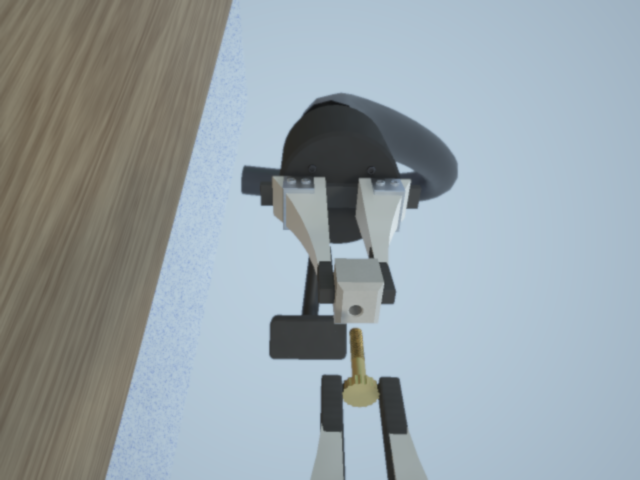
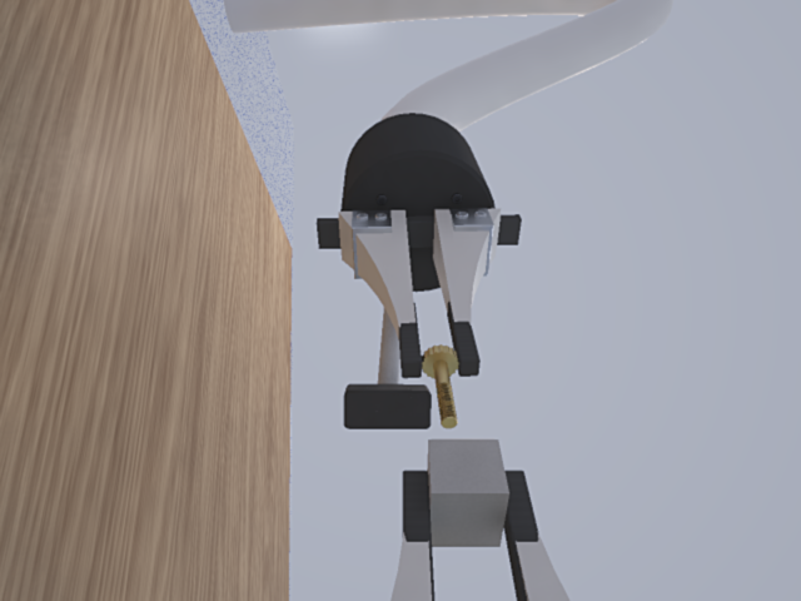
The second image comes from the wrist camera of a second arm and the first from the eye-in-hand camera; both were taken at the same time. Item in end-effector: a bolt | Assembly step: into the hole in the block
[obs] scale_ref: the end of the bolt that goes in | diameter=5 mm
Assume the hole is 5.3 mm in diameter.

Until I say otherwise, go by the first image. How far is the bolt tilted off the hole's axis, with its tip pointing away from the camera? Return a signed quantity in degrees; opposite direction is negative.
-1
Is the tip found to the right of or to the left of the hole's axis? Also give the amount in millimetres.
left, 1.1 mm
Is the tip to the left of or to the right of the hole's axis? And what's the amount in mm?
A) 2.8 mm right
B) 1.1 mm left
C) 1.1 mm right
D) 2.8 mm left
B
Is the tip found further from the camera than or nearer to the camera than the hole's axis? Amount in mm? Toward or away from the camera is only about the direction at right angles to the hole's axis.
further, 0.6 mm
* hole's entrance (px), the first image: (355, 311)
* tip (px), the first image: (355, 331)
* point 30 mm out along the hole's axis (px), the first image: (364, 371)
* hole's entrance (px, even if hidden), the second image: (455, 454)
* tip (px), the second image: (449, 423)
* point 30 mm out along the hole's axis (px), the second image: (447, 379)
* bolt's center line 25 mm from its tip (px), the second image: (440, 364)
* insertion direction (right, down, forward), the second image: [0.00, 0.54, -0.84]
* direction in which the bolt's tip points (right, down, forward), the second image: [0.04, 0.57, -0.82]
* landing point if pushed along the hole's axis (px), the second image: (452, 452)
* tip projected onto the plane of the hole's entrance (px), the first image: (352, 312)
